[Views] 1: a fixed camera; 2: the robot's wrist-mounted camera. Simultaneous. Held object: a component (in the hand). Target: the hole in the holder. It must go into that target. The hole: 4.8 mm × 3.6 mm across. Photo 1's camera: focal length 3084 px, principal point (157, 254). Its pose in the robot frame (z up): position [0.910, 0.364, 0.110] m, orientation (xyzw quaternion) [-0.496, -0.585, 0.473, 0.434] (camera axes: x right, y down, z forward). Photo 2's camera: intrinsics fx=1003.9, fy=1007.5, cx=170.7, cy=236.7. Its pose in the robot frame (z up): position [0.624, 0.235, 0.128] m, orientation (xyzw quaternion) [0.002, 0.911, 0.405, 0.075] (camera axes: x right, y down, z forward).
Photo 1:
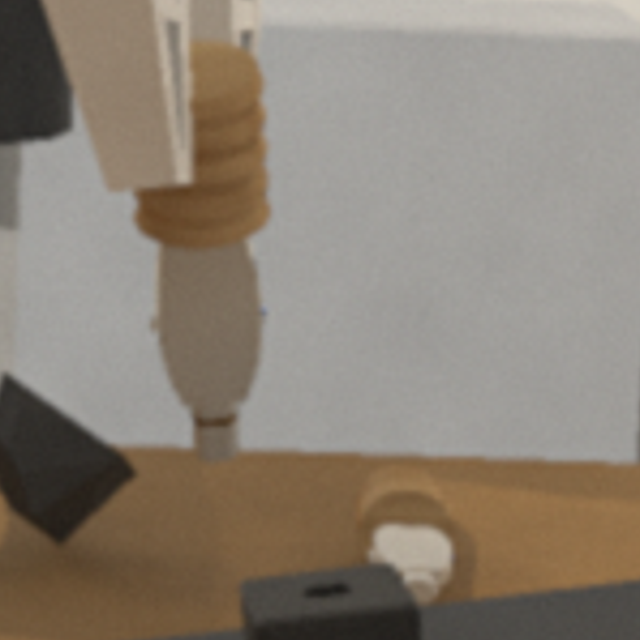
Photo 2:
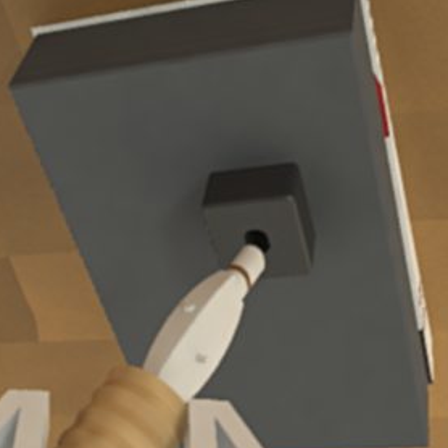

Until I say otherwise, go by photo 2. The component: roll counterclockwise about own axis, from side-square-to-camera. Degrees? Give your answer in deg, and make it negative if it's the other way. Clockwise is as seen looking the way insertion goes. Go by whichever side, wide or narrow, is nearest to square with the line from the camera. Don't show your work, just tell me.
36

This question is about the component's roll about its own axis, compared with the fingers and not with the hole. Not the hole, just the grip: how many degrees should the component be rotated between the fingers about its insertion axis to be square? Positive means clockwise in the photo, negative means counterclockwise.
20°

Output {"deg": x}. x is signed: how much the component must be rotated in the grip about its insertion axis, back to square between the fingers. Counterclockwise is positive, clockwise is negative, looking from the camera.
{"deg": -20}

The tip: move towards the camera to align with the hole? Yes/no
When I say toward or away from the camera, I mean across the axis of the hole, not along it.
no

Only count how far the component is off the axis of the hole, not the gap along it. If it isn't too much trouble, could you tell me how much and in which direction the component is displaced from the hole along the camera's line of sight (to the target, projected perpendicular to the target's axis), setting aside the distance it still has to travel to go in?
9 mm toward the camera

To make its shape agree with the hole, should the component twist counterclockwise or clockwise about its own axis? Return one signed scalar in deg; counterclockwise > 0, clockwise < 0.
2

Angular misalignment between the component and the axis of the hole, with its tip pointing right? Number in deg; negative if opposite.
20

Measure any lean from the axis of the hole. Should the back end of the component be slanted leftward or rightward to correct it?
It should be slanted rightward.

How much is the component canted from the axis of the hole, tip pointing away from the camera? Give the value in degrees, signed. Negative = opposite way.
-7
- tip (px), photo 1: (217, 452)
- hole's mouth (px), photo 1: (326, 590)
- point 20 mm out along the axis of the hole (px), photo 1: (308, 383)
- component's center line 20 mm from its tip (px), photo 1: (206, 273)
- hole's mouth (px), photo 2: (256, 242)
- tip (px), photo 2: (254, 257)
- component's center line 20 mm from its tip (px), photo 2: (177, 364)
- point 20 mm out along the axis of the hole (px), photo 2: (240, 339)
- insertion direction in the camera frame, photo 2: [0.17, -0.64, 0.75]
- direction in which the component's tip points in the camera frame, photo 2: [0.51, -0.63, 0.59]
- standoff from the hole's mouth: 14 mm
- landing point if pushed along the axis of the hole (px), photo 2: (265, 193)
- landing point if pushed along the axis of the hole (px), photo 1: (230, 591)
